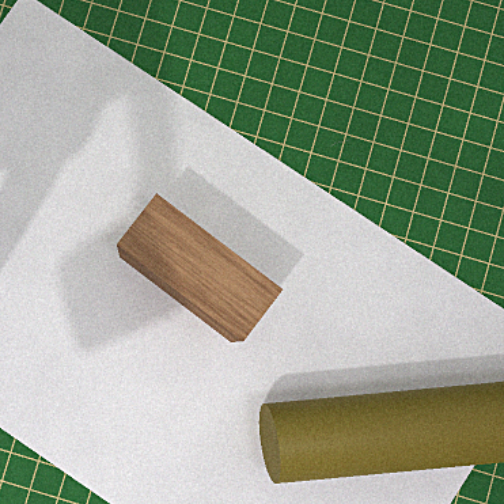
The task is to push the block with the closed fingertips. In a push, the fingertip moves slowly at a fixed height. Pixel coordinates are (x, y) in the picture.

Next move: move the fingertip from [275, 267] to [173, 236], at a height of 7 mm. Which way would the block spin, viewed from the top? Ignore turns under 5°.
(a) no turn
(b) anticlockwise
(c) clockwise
b

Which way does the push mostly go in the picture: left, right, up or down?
left
